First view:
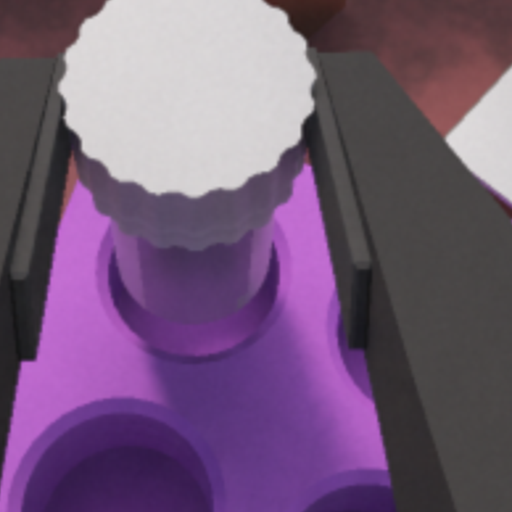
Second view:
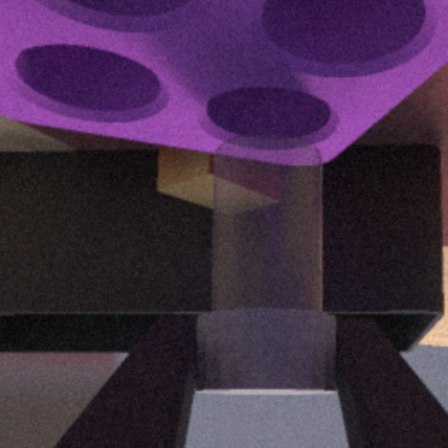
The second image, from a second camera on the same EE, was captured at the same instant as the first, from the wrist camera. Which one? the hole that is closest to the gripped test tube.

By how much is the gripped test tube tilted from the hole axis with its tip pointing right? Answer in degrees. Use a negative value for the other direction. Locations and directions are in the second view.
-0.3

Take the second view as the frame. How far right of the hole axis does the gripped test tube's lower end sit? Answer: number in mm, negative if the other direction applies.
0

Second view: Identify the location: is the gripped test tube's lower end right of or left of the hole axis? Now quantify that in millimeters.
0 mm
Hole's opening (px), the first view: (194, 267)
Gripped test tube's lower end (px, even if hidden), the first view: (193, 253)
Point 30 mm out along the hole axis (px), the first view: (192, 176)
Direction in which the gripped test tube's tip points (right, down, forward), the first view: [-0.04, 0.51, 0.86]
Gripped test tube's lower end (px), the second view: (268, 153)
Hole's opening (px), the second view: (268, 121)
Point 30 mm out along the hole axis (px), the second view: (266, 268)
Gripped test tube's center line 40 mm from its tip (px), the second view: (266, 353)
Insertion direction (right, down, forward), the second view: [0.01, -0.99, 0.13]
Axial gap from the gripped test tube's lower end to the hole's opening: 7 mm
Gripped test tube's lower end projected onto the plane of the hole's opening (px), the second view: (268, 120)
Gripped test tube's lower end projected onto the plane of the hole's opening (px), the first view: (194, 271)
